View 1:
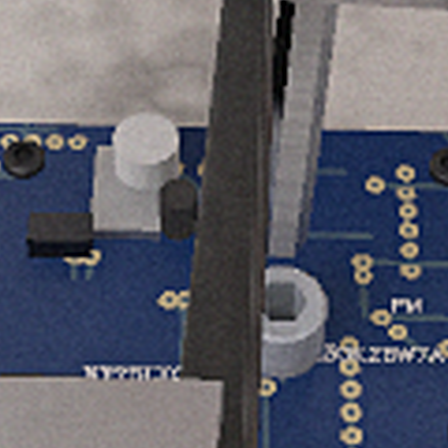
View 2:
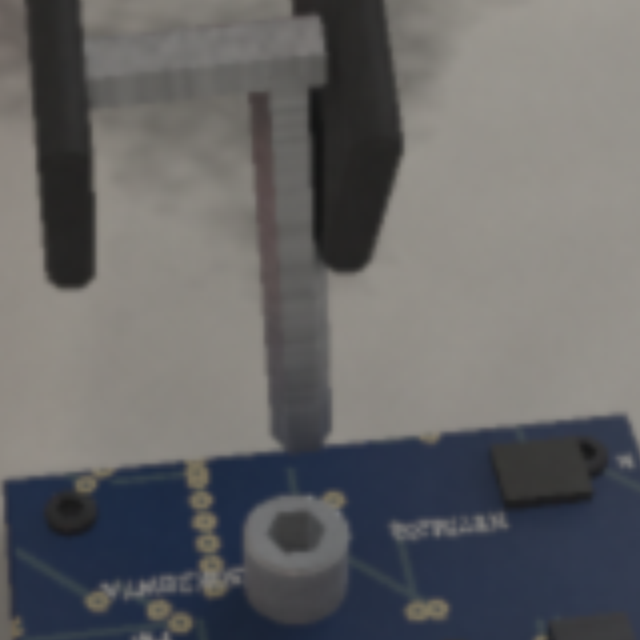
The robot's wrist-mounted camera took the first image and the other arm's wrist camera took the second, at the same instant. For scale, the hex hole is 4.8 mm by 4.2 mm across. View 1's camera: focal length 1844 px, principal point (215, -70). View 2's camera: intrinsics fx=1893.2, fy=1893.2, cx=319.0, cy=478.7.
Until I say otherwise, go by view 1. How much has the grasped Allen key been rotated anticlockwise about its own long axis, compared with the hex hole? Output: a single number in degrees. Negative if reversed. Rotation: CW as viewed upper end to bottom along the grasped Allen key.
-1

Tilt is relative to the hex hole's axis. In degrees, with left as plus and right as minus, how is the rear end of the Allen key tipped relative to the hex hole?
-2°

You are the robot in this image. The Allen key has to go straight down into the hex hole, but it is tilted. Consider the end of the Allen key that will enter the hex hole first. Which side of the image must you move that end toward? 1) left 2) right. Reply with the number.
2

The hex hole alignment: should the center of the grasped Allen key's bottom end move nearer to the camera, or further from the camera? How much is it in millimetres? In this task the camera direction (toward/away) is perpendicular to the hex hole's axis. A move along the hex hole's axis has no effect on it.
further, 0.5 mm
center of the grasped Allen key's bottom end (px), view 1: (280, 239)
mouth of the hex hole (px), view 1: (282, 301)
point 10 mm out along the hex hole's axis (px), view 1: (285, 237)
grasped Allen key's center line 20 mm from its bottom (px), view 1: (298, 93)
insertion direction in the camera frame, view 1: [0.00, 0.70, 0.71]
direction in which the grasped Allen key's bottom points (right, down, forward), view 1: [-0.04, 0.70, 0.71]
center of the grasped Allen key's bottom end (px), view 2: (301, 435)
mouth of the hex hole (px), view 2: (296, 531)
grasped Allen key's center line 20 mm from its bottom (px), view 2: (291, 230)
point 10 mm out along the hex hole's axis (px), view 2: (297, 444)
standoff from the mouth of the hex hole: 10.4 mm
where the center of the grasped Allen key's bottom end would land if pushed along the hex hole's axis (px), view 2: (300, 526)
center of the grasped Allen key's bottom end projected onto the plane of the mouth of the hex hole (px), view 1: (277, 305)
